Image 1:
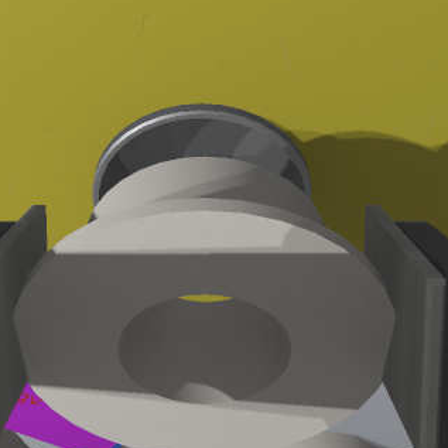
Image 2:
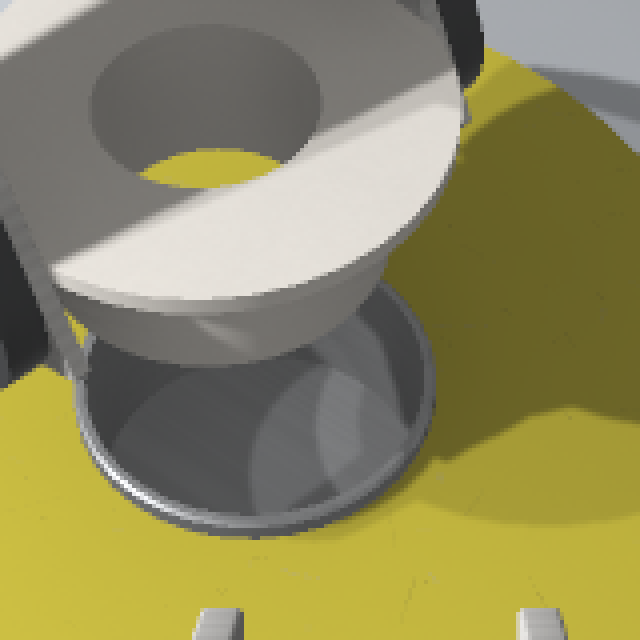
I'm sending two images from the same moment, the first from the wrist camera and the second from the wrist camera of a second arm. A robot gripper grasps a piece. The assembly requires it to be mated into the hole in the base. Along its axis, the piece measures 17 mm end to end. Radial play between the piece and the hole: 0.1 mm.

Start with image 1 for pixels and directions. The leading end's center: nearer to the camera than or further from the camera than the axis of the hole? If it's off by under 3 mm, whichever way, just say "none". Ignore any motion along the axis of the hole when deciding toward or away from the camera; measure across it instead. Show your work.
Image 1: leading end at [205, 252], hole at [202, 202]
Image 2: leading end at [215, 226], hole at [255, 374]
Let g be the gap along the axis, d the offset away from image 1's camera, and s the offset to the right in image 1
s ≈ 0.7 mm
In image 1 it looks 7.1 mm out along the axis: 0.67 g + 0.75 d = 7.1
In image 2 it looks 14.9 mm out along the axis: 0.61 g - 0.63 d + 0.47 s = 14.9
Solving: g = 17.5 mm, d = -6.2 mm
So: Nearer
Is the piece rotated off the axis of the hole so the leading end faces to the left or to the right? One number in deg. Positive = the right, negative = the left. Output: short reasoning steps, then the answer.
Leading end at [205, 252]
10 mm back along its center line: [205, 306]
If it were straight, that would be at [205, 306]
The difference has a component of 0.0 px to the left
At about 7.45 px/mm, that's 0.0 / 7.45 = 0.0 mm
Its rear end leans asin(0.0 / 10) = 0° that way
So: 0
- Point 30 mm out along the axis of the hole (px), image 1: [199, 351]
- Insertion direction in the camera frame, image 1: [0.00, -0.56, 0.83]
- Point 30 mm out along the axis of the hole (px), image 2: [243, 177]
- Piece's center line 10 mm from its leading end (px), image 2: [210, 157]
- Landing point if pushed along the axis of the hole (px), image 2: [224, 336]
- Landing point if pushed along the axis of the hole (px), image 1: [206, 175]
